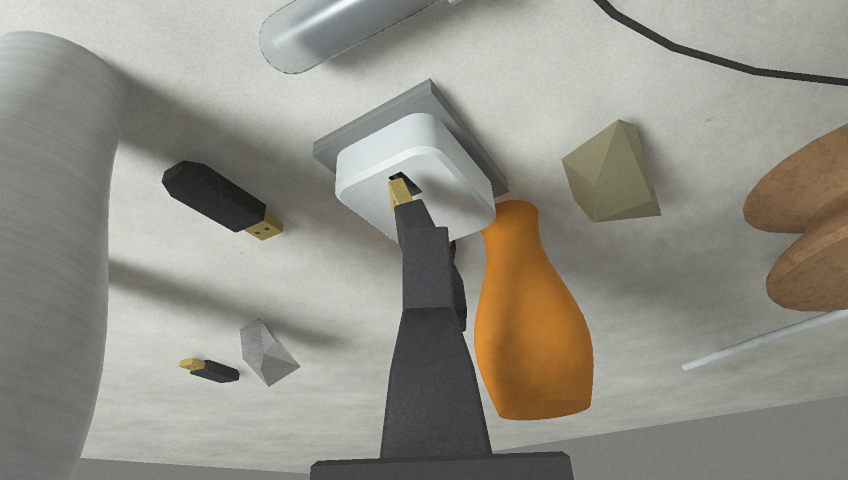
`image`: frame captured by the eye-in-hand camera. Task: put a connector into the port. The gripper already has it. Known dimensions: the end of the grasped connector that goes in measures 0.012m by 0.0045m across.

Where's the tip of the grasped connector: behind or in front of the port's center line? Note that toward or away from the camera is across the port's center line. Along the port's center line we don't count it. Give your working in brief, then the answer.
Tip at [396, 193], port at [405, 184]
Gap along the axis ≈ 7.4 mm
Pushed straight in, it lands at [396, 174]
Its miss has a component of 10.3 px toward the viewer
Scale that way ≈ 2.05 px/mm
Offset = 10.3 / 2.05 = 5.0 mm
So: In front
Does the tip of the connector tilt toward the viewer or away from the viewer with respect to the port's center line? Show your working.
Tip at [396, 193]
10 mm back along its center line: [407, 216]
If it were straight, that would be at [397, 221]
The difference has a component of 3.0 px toward the viewer
At about 1.99 px/mm, that's 3.0 / 1.99 = 1.5 mm
Its tail end leans asin(1.5 / 10) = 9° that way, so its tip points away from the viewer
So: Away
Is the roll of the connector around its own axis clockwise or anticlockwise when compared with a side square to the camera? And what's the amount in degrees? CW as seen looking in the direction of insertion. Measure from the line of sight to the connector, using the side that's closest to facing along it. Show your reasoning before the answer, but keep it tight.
Across its tip, its midline runs from [389, 195] to [403, 191]
Square to the camera, that would run from [390, 197] to [403, 190]
So it's rolled about 13° clockwise
So: Clockwise, 13°
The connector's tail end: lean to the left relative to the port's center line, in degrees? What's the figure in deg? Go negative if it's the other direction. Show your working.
Tip at [396, 193]
10 mm back along its center line: [407, 216]
If it were straight, that would be at [397, 221]
The difference has a component of 9.6 px to the right
At about 3.47 px/mm, that's 9.6 / 3.47 = 2.8 mm
Its tail end leans asin(2.8 / 10) = 16° that way, so its tip points to the left
So: -16
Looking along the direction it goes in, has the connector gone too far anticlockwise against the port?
No
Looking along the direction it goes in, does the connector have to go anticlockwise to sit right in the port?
Yes
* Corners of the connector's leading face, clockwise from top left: [387, 181], [402, 177], [405, 205], [391, 209]
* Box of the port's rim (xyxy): [387, 171, 423, 197]
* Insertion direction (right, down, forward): [-0.06, -0.84, 0.53]
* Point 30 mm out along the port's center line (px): [409, 267]
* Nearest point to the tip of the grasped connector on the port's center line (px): [406, 203]
